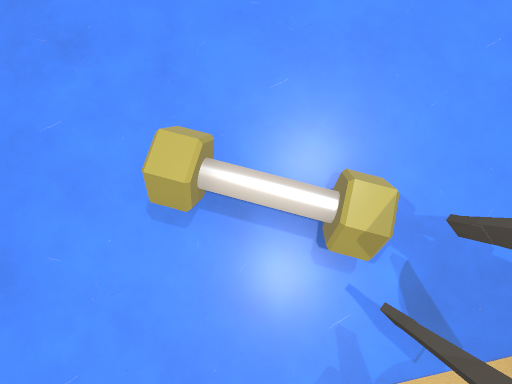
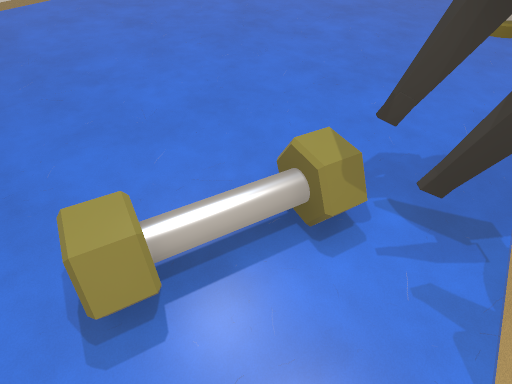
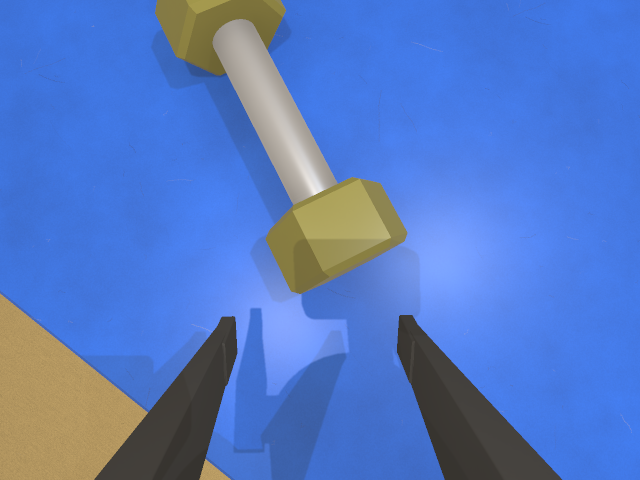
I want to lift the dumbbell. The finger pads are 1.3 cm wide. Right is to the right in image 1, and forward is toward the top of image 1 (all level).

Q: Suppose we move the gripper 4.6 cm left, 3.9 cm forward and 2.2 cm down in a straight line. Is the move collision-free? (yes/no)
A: no
